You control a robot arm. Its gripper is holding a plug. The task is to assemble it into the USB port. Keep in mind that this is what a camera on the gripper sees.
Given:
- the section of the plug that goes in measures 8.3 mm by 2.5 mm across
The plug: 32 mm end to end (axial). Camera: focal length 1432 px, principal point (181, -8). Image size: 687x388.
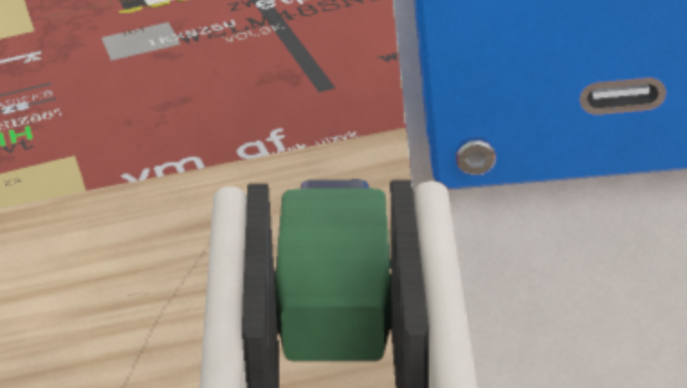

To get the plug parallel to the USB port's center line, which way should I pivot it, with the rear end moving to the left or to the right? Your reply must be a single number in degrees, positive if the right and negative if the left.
0

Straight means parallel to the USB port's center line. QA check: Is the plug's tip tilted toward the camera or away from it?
The tip is tilted 5° away from the camera.

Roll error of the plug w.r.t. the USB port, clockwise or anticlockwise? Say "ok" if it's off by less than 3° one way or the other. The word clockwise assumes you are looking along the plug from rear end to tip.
Clockwise

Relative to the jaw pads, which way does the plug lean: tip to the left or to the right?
Right
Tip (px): (334, 187)
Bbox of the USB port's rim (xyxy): [587, 83, 658, 108]
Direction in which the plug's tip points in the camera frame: [0.11, -0.32, 0.94]
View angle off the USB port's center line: 30°
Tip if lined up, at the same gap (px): (642, 142)
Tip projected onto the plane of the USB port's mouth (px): (333, 140)
